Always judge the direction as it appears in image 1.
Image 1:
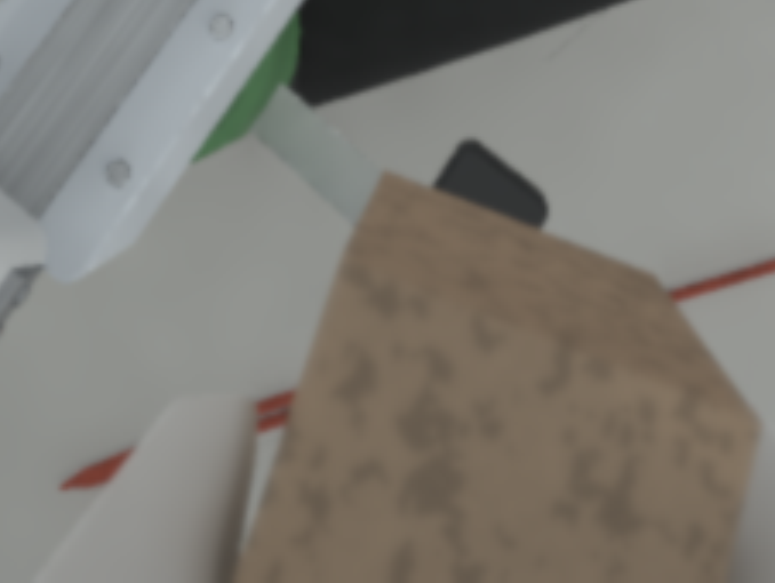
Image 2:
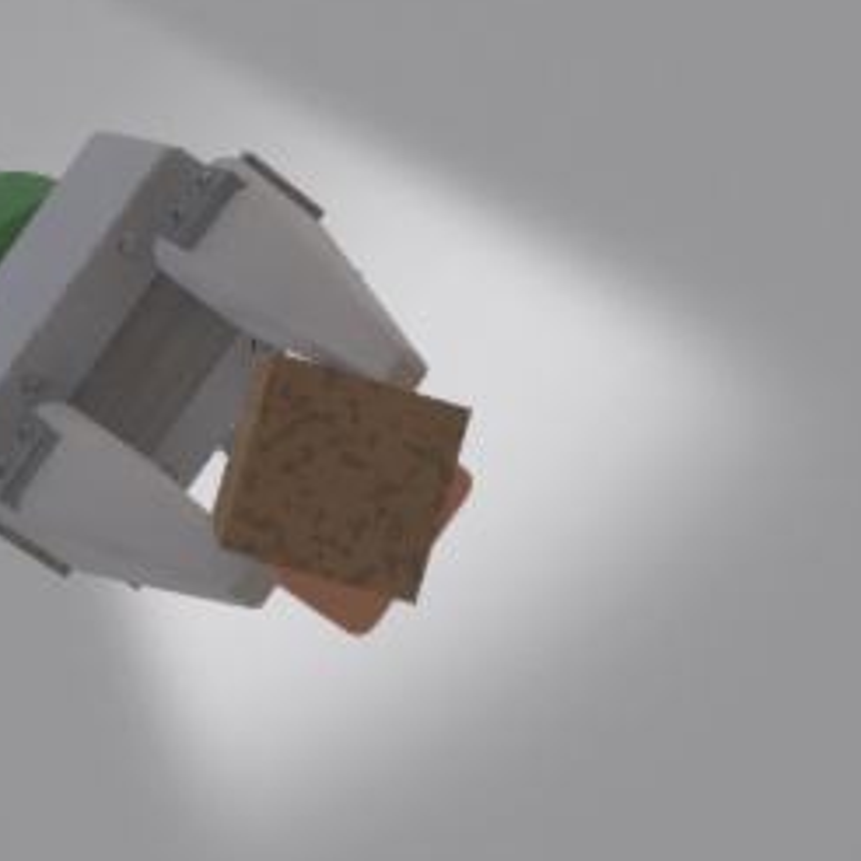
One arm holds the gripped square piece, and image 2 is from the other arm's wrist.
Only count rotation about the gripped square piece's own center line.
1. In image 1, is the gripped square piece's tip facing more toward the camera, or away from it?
Away

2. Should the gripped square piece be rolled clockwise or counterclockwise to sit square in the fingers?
Counterclockwise
